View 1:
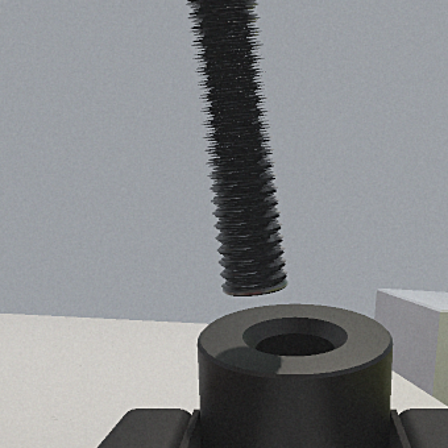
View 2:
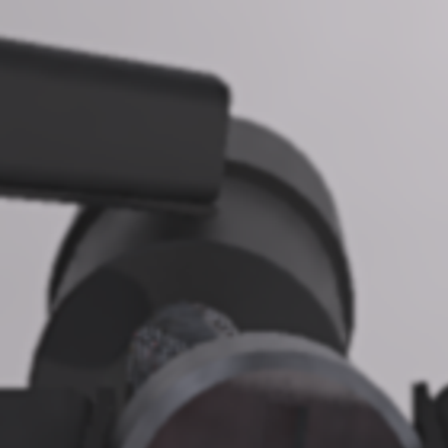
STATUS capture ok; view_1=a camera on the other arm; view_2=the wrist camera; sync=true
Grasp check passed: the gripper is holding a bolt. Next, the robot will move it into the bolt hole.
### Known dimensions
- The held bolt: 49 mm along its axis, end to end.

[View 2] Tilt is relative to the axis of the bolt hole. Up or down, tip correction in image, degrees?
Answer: Up 5°

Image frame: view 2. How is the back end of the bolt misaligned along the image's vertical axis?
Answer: Tilted up

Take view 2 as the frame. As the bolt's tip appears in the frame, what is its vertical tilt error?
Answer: Tip tilted down

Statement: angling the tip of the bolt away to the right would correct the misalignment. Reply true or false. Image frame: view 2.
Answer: true

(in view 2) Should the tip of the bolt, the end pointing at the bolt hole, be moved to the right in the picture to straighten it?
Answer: Yes

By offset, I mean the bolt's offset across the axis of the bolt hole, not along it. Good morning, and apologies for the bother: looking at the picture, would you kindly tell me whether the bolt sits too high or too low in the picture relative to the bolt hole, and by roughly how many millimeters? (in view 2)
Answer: Too high, by 5 mm
